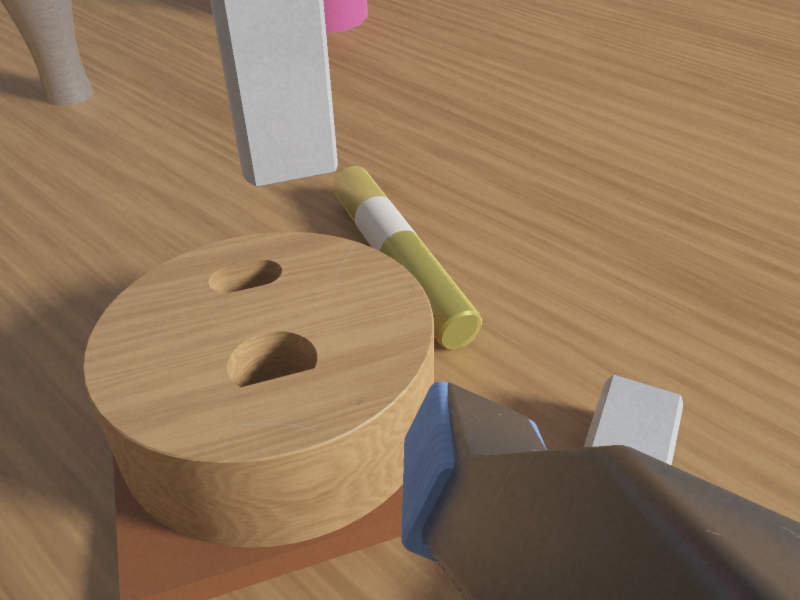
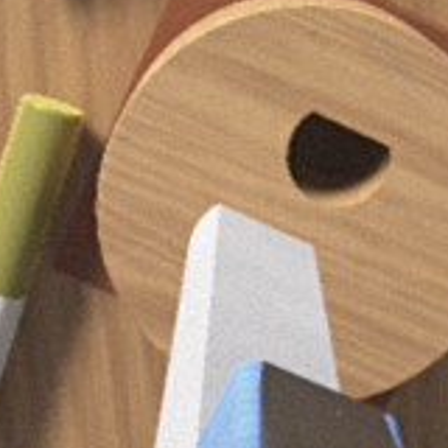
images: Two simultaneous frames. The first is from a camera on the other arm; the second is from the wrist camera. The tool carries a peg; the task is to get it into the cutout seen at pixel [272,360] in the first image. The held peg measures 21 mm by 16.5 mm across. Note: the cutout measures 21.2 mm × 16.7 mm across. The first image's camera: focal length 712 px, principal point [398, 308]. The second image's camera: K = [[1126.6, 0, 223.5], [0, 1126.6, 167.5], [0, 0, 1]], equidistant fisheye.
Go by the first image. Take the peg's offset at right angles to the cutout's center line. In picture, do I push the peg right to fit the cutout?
No
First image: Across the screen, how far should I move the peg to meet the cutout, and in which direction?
11 mm to the left
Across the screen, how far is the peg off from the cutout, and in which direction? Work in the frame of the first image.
11 mm to the right
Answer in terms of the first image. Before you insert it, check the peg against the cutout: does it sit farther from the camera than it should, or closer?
Farther
